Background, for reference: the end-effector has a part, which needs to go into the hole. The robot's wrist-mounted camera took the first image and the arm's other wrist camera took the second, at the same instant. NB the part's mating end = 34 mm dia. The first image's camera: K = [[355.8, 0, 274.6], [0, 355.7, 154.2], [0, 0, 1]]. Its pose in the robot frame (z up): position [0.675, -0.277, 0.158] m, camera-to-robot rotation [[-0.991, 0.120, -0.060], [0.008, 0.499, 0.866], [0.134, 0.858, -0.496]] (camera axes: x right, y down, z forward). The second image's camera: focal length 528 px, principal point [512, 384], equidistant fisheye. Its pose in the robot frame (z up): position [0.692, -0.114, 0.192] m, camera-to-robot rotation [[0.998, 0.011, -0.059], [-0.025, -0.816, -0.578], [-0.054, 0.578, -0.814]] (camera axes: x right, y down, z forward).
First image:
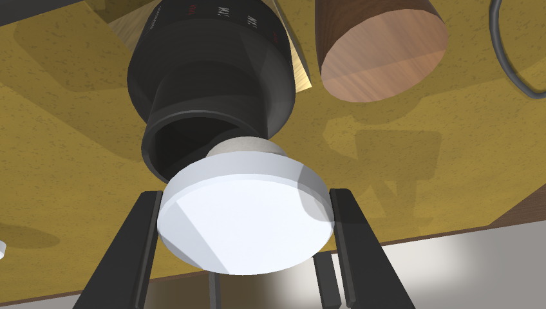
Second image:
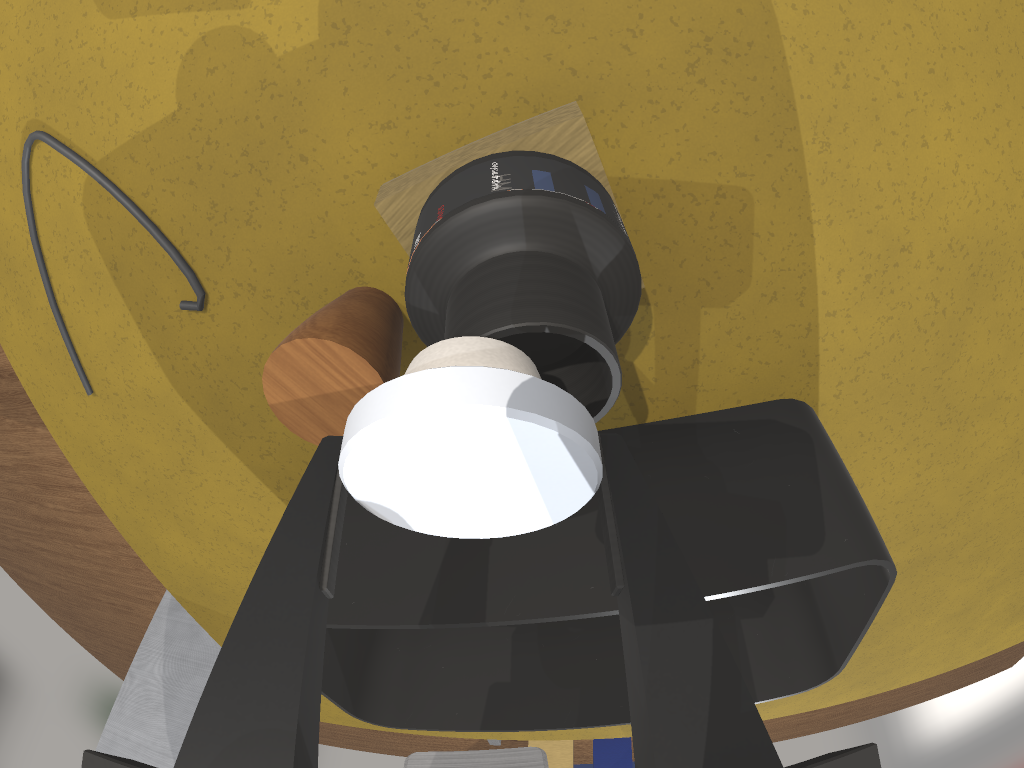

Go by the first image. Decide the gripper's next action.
Tilt the part's rear end 3° away from the camera, pivoting on its leading end. Shift the part 13.0 mm left and 2.4 mm towards the camera. Then guide it straight in.
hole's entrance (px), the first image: [206, 158]
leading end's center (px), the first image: [247, 168]
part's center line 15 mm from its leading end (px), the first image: [247, 206]
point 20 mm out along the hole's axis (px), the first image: [199, 213]
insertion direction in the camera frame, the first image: [-0.04, -0.74, 0.68]
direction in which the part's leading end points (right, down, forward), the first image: [-0.06, -0.71, 0.71]
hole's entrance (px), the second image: [532, 392]
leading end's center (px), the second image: [472, 383]
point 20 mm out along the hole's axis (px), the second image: [539, 471]
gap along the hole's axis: 0.8 mm
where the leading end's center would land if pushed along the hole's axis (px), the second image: [472, 380]
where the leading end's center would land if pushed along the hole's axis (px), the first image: [247, 166]

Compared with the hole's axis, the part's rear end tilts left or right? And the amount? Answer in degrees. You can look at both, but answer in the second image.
1° left

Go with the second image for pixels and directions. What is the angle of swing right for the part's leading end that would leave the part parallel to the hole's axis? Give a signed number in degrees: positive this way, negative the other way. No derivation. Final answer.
-1
